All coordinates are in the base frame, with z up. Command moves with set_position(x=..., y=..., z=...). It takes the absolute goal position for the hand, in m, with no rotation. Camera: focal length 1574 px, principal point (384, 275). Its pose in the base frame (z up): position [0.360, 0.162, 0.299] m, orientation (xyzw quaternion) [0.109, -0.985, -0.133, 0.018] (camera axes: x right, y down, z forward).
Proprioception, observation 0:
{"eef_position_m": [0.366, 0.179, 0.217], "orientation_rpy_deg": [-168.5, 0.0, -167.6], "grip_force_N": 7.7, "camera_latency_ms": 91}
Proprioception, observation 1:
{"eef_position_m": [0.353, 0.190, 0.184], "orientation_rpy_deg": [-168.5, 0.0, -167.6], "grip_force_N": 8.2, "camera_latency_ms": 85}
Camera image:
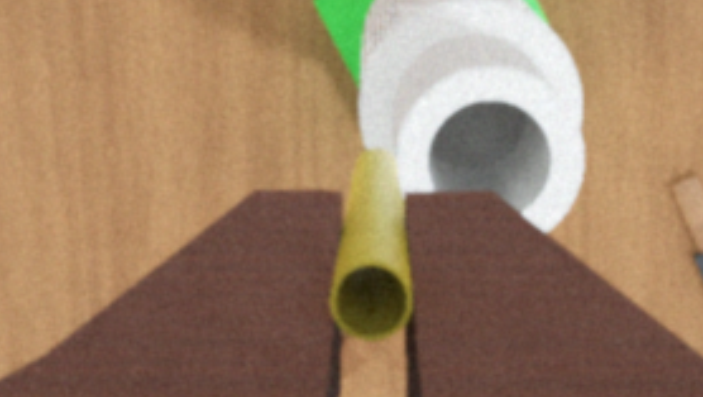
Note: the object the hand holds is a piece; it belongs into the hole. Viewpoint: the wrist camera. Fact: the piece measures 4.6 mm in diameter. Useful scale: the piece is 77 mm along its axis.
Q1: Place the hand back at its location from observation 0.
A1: set_position(x=0.366, y=0.179, z=0.217)
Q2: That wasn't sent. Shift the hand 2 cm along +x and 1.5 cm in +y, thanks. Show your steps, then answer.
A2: Now at [0.353, 0.190, 0.184]
Move by [0.020, 0.015, 0.000]
x: 0.353 + 0.020 = 0.373
y: 0.190 + 0.015 = 0.205
z: 0.184 + 0.000 = 0.184
So: set_position(x=0.373, y=0.205, z=0.184)
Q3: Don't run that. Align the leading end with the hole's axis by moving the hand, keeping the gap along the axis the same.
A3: set_position(x=0.341, y=0.188, z=0.184)
